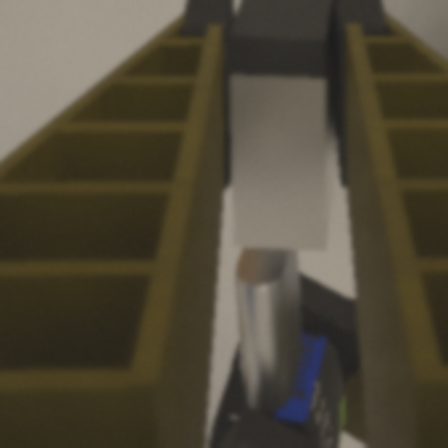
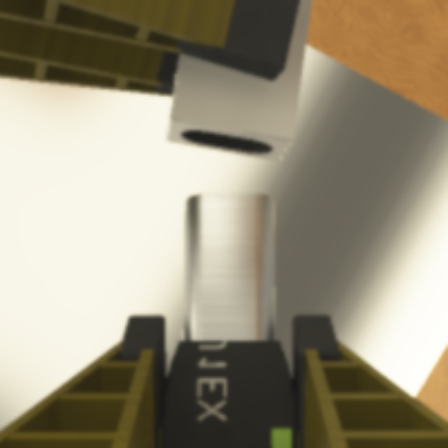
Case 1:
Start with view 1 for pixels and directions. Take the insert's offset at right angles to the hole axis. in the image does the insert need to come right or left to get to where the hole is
right
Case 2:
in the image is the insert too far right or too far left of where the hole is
too far left
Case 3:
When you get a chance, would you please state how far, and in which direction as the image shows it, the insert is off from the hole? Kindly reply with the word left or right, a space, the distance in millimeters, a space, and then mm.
left 2.9 mm
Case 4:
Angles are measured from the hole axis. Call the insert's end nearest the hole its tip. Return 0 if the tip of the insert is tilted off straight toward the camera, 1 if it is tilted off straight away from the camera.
0
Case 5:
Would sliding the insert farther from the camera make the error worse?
Yes
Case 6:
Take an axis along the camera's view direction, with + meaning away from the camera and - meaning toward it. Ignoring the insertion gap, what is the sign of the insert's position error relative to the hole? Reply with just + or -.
+
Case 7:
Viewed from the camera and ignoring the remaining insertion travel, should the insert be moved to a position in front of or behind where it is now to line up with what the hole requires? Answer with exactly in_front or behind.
in_front
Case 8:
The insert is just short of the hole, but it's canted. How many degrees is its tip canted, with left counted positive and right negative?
+2°
